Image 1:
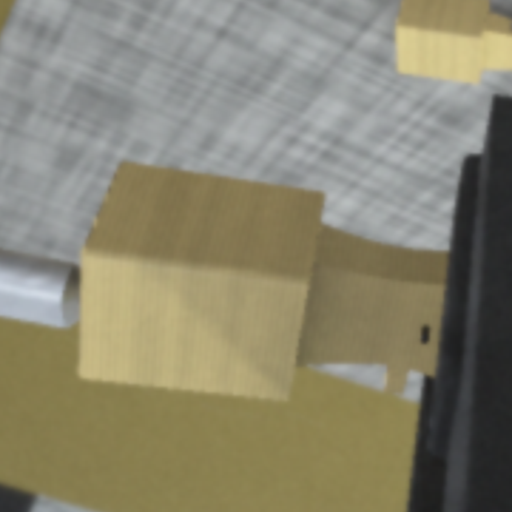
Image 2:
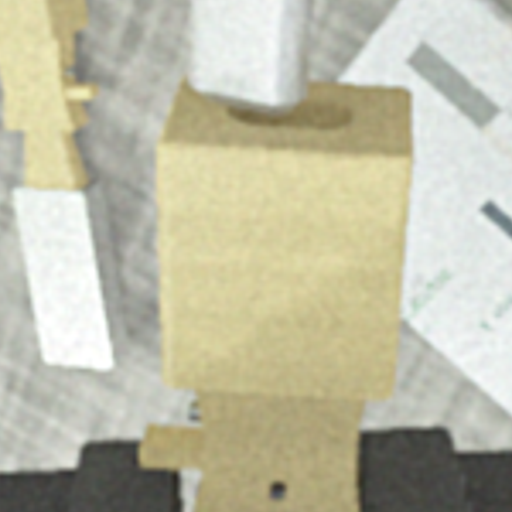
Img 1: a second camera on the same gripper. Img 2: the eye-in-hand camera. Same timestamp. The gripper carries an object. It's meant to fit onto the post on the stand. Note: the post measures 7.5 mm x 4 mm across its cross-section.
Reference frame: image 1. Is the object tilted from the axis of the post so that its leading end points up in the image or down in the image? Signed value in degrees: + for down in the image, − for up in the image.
4

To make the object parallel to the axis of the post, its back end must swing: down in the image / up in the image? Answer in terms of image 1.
down

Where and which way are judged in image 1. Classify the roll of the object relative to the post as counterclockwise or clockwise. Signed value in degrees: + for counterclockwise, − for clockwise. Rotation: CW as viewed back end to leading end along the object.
-19

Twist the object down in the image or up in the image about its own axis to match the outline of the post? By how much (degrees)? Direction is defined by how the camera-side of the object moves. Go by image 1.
down, 19°

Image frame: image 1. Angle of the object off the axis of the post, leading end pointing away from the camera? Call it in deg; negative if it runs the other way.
-1

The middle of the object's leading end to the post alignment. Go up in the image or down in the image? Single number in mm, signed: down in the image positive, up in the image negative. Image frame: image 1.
2.7

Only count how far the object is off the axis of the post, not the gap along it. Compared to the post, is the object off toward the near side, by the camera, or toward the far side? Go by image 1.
Toward the near side, 1.2 mm.
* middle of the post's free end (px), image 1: [83, 298]
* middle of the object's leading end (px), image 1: [99, 268]
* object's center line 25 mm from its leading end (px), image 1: [394, 307]
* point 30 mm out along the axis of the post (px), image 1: [428, 365]
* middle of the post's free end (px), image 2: [246, 103]
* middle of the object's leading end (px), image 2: [291, 112]
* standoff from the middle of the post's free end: 0.8 mm
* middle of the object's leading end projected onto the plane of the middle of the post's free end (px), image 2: [291, 101]
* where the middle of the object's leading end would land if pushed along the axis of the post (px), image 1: [90, 266]

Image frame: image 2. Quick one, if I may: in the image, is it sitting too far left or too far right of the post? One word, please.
right

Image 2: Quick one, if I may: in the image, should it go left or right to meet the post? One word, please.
left
